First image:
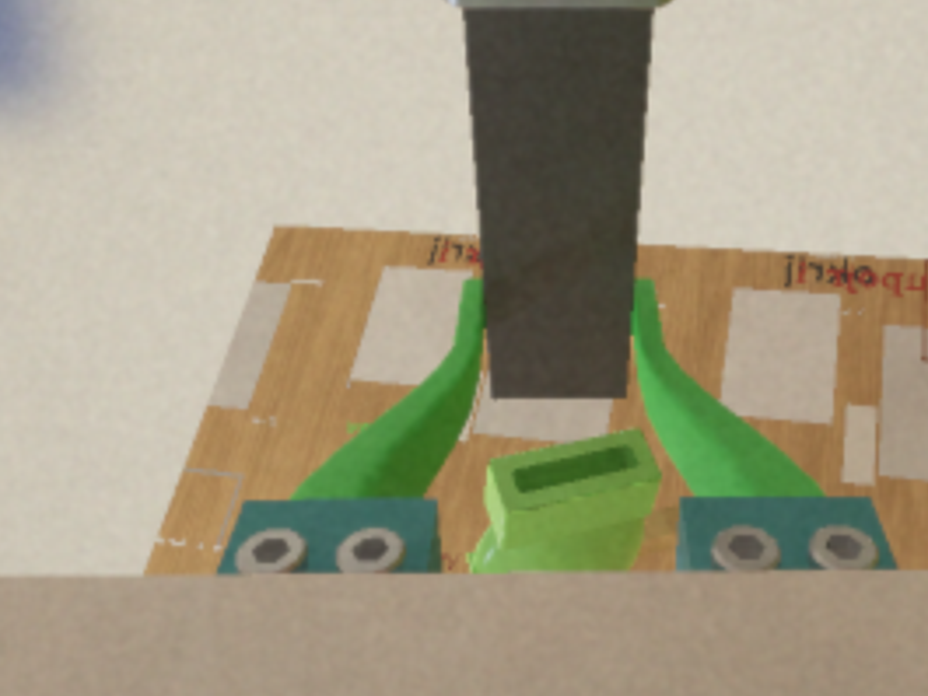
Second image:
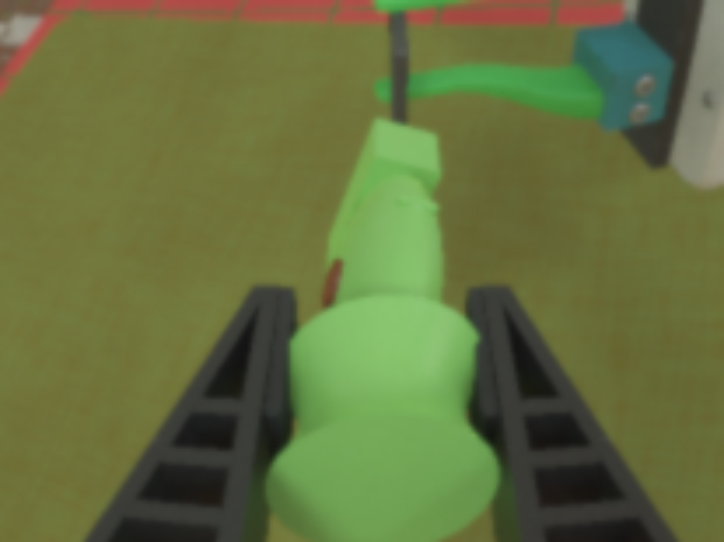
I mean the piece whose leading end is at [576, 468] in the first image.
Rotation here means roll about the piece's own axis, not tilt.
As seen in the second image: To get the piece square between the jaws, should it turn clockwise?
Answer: No
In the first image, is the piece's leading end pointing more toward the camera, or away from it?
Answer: Toward
